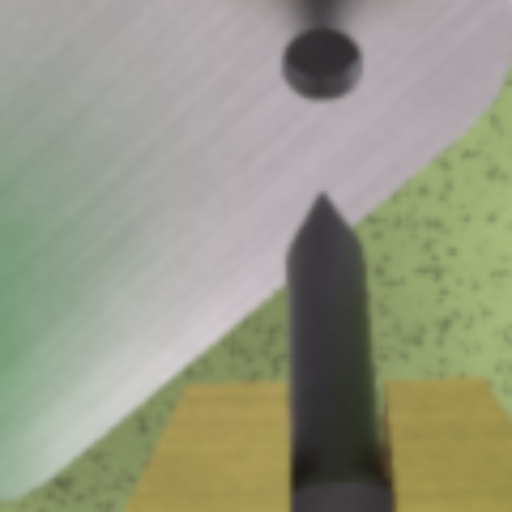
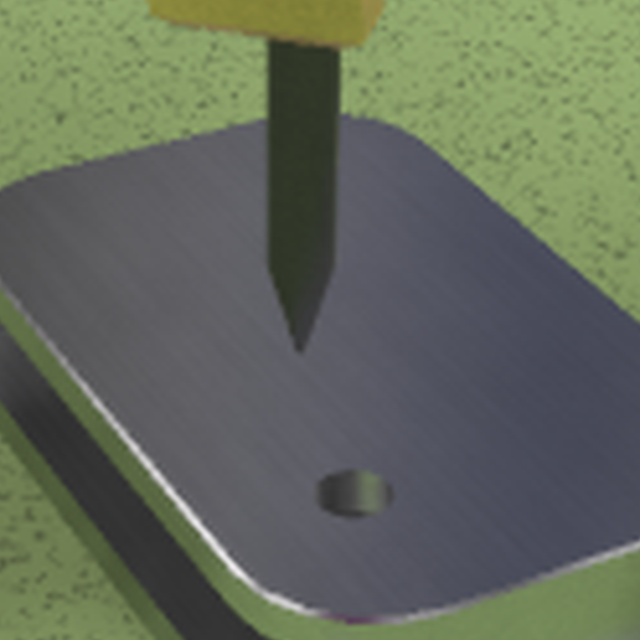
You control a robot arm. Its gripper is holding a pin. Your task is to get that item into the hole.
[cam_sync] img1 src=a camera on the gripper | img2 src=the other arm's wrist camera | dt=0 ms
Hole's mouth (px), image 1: (322, 65)
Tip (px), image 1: (322, 197)
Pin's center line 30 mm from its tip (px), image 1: (334, 430)
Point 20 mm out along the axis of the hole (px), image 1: (325, 184)
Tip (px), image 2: (300, 350)
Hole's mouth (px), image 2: (353, 494)
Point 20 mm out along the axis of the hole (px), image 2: (358, 295)
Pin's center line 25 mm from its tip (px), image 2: (303, 86)
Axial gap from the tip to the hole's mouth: 13.7 mm
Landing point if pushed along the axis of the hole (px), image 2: (298, 483)
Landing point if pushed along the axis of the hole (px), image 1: (321, 115)
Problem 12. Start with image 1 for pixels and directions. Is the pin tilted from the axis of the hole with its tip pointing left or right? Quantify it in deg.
Left, 1°
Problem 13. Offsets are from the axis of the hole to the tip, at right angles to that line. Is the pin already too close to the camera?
No
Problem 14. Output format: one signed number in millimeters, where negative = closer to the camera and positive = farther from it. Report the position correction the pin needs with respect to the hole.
-4.9
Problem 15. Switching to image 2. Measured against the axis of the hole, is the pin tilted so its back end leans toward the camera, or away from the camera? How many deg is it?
Toward, 1°
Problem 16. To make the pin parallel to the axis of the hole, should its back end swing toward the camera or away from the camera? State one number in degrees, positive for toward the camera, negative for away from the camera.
-1
